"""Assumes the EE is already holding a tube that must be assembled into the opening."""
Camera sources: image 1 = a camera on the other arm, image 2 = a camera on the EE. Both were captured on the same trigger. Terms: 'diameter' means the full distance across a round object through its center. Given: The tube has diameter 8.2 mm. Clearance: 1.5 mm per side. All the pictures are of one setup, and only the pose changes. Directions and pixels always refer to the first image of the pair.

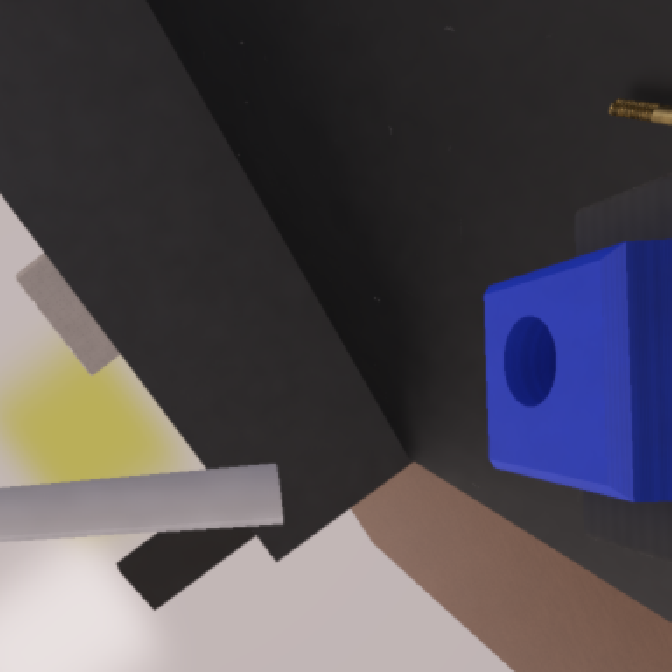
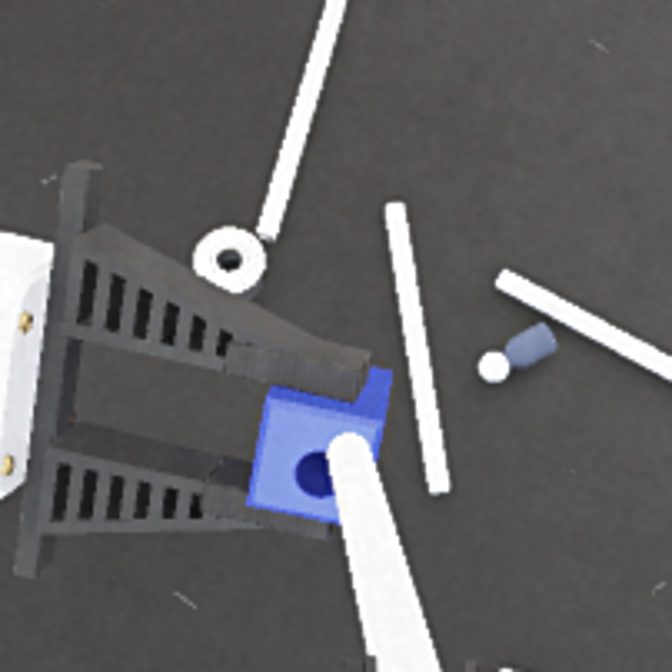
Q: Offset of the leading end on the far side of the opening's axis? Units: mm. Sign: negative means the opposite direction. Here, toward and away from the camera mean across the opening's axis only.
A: 6.9
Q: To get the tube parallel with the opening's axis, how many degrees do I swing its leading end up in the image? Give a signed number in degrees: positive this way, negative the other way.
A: -4
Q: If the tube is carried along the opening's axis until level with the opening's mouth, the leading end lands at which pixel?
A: x=508, y=488

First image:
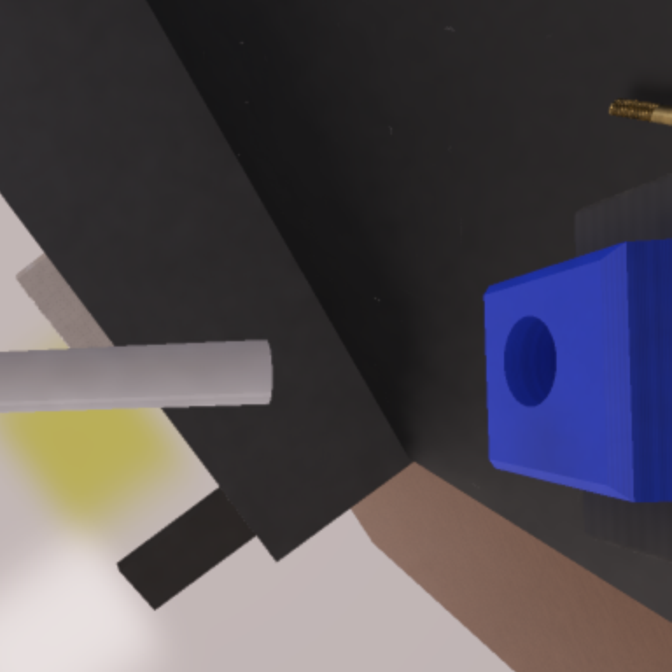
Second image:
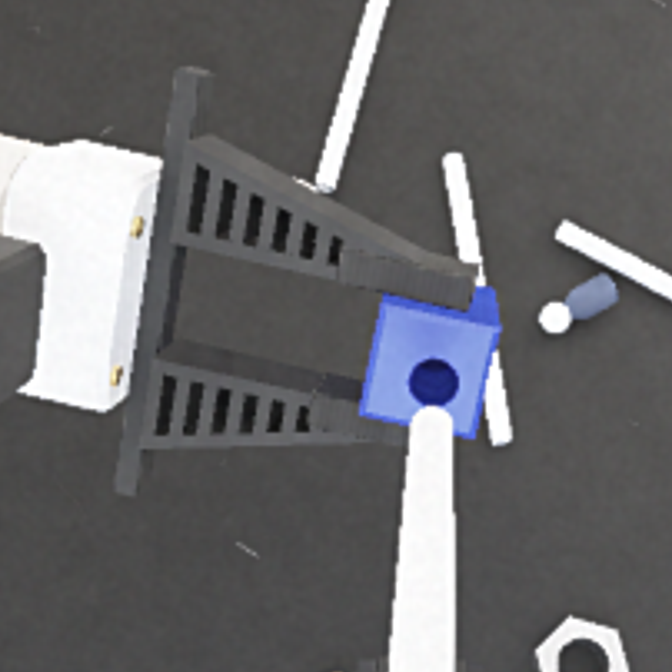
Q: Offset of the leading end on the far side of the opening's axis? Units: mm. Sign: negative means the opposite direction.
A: 0.0
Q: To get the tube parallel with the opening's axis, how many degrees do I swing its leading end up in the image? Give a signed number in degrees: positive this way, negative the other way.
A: 0
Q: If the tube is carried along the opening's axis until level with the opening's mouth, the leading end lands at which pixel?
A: x=528, y=361

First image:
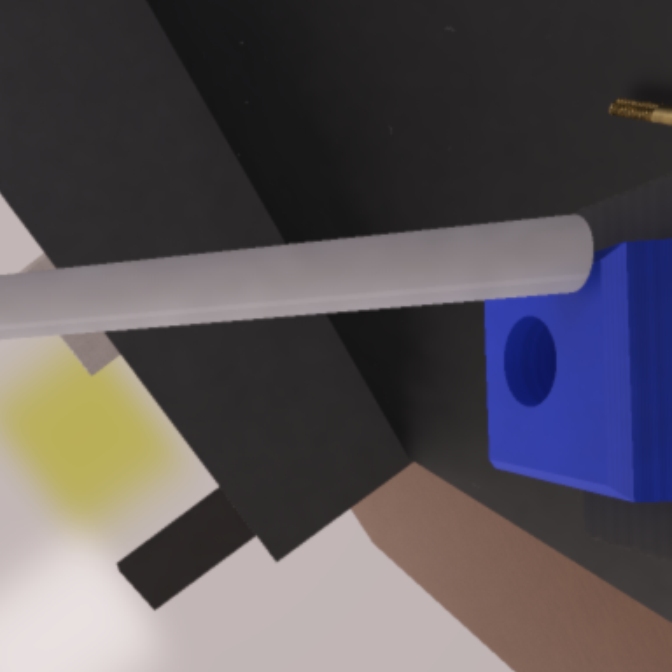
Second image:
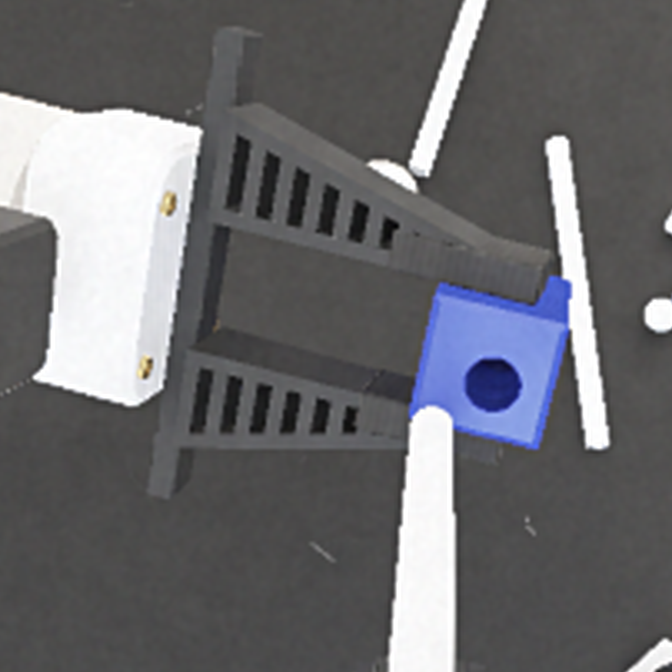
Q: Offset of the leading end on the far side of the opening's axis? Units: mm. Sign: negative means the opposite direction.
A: -8.5
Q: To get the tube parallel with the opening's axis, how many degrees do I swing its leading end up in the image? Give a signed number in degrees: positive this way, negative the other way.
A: -2
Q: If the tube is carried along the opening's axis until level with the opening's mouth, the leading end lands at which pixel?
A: x=576, y=253

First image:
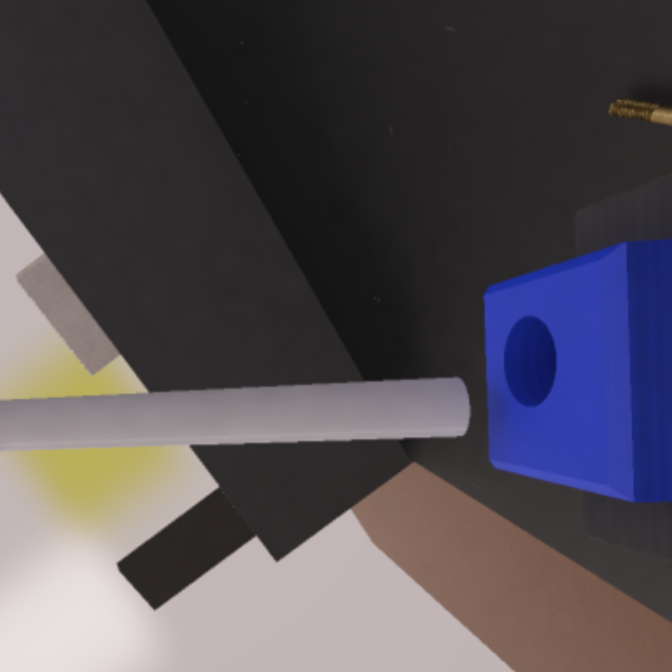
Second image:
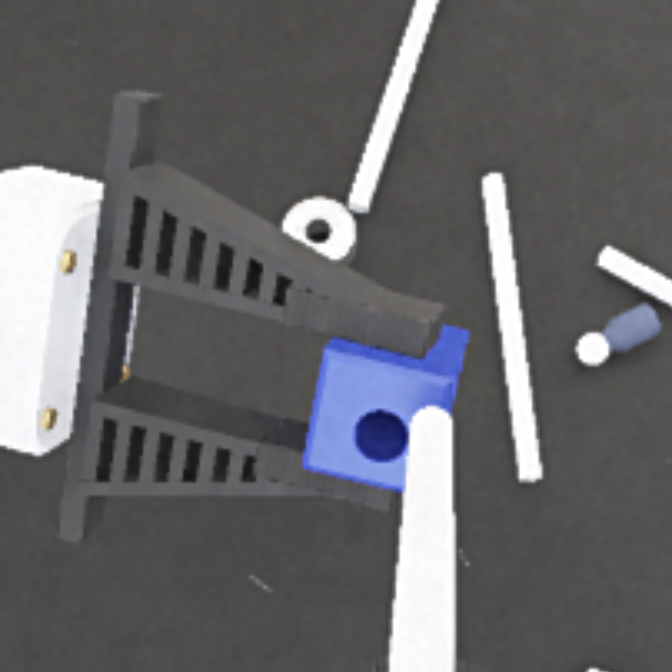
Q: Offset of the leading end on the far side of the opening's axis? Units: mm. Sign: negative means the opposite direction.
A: 9.7
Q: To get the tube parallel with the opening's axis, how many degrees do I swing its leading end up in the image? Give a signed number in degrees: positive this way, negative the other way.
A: -1
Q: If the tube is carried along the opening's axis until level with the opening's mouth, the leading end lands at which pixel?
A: x=489, y=405

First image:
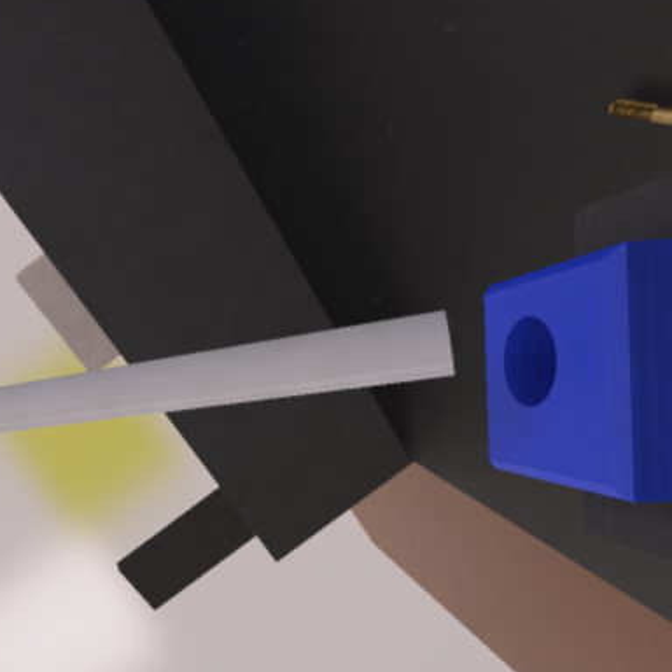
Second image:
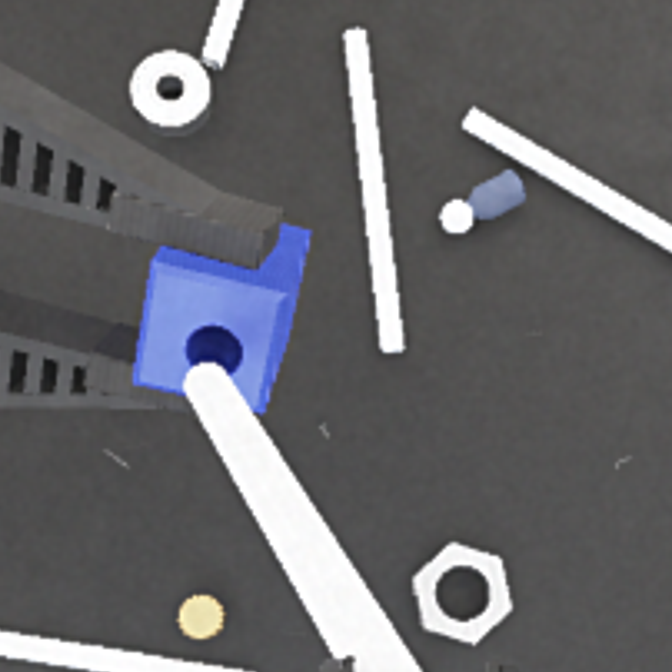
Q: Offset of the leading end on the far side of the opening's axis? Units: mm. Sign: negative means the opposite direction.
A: 0.7
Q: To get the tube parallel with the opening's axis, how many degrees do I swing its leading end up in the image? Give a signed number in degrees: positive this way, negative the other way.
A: -7
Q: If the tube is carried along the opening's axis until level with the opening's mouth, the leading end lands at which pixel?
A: x=524, y=339

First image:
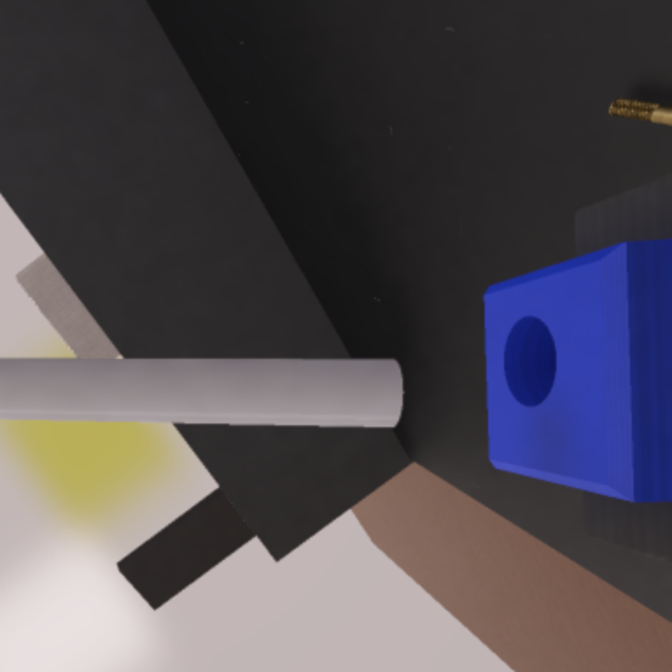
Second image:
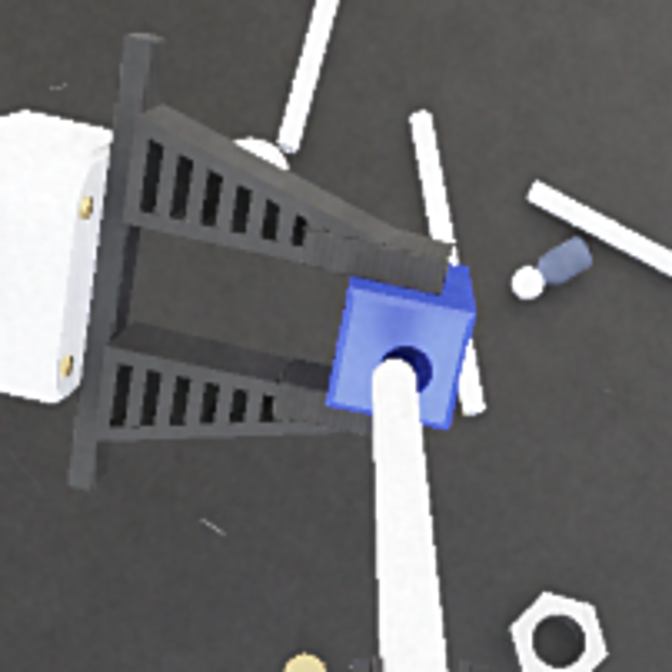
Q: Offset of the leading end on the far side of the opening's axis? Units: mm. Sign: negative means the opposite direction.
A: -2.9
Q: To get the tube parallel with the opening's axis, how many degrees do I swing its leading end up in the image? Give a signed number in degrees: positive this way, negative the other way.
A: 3
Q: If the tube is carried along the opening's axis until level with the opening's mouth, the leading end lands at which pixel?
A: x=543, y=388
